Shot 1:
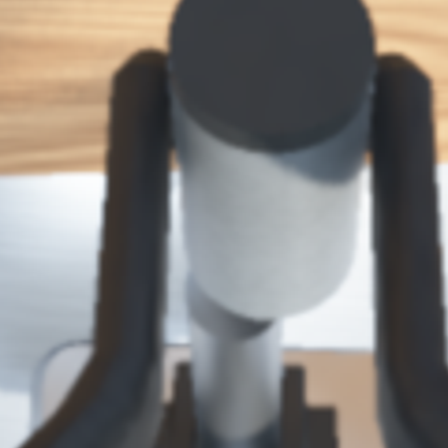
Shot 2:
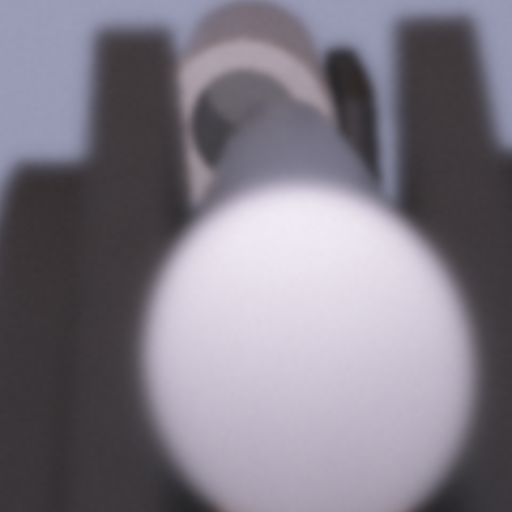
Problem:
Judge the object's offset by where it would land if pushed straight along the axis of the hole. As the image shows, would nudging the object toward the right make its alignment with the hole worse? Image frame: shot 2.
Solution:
Yes

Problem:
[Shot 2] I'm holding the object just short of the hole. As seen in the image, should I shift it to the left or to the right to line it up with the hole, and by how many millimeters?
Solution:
To the left, 2.3 mm

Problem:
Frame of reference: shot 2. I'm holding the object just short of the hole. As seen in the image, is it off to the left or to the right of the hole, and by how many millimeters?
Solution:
To the right, 2.3 mm

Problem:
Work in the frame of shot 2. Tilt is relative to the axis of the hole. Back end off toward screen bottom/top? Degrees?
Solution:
Toward screen top, 6°
